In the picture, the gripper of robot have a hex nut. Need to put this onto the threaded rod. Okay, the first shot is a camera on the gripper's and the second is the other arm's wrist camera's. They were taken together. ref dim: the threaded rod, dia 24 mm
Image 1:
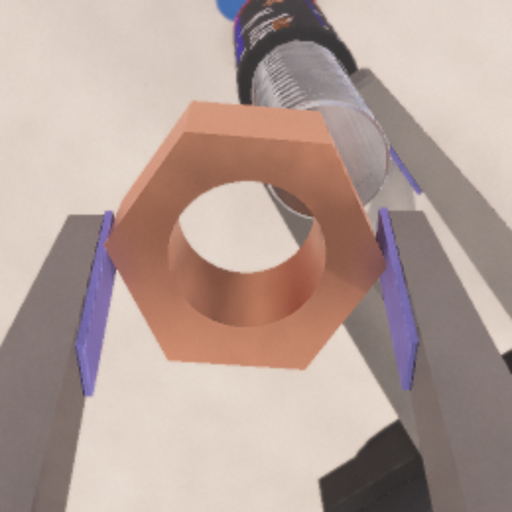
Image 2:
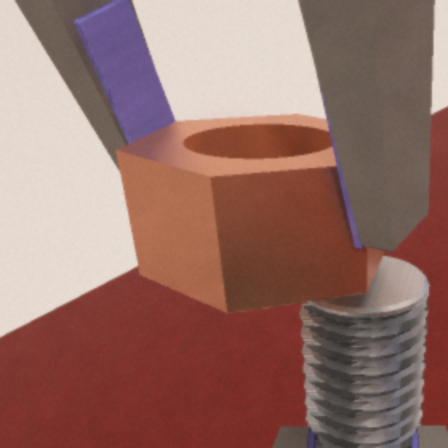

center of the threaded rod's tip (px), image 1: (326, 162)
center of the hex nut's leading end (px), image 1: (246, 209)
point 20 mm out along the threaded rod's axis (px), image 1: (342, 205)
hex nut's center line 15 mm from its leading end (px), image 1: (247, 242)
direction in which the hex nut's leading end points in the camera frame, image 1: [-0.04, -0.27, 0.96]
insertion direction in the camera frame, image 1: [-0.06, -0.30, 0.95]
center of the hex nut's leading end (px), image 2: (271, 259)
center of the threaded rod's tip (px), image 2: (363, 279)
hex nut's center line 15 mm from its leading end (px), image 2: (264, 173)
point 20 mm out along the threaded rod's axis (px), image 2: (363, 165)
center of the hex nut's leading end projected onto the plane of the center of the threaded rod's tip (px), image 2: (272, 273)
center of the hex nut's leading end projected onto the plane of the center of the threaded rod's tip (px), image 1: (246, 203)
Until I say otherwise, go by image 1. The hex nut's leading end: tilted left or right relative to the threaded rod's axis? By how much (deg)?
1 deg right
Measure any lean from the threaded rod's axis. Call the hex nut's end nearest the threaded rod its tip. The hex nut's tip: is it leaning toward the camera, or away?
away
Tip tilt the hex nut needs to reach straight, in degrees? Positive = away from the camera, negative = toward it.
-2°
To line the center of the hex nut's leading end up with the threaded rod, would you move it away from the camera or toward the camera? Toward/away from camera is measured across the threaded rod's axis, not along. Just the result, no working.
toward
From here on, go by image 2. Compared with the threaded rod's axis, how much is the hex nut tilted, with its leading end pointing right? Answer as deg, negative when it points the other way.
0
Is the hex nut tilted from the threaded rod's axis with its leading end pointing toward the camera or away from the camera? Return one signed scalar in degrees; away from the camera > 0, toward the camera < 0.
-2
